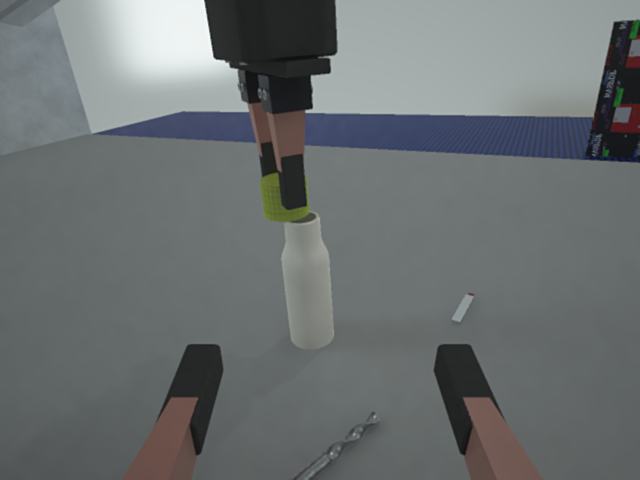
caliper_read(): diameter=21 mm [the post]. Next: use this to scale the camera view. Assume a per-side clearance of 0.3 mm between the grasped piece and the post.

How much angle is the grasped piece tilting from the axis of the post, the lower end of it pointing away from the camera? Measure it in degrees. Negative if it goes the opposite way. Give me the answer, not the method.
0
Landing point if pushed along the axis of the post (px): (286, 213)
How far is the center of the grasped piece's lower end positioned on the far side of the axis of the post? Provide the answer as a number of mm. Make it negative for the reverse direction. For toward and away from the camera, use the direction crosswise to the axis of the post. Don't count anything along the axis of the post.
9
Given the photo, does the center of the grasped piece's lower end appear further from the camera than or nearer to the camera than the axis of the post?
Further
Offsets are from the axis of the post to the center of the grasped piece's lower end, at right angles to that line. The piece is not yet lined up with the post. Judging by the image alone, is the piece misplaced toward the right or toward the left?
Toward the left
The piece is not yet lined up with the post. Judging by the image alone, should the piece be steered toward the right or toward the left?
Toward the right
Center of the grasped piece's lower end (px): (286, 212)
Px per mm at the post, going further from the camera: 0.7
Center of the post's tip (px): (301, 217)
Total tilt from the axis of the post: 0°
